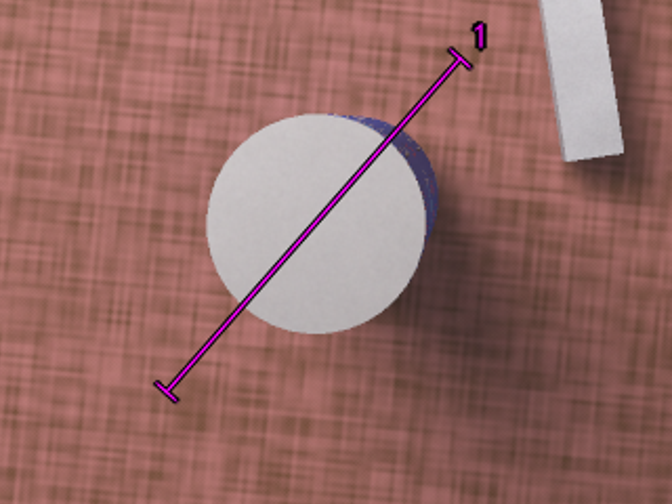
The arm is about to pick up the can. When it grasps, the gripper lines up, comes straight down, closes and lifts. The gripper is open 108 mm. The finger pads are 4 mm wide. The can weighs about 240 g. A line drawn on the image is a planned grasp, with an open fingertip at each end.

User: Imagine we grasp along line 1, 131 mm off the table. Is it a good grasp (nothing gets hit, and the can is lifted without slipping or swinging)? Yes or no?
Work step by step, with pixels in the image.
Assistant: Open fingertips: [166, 392] and [460, 58]
Way in: clear.
The fingers overlap it by 3 mm from their tips.
Width at the pads: 52 mm
Once gripped, the pads press on it head-on.
Weight: about 240 g
Center of mass: [340, 208], 3 mm horizontally from the middle of where it's gripped
The pads can hold that.
Answer: Yes
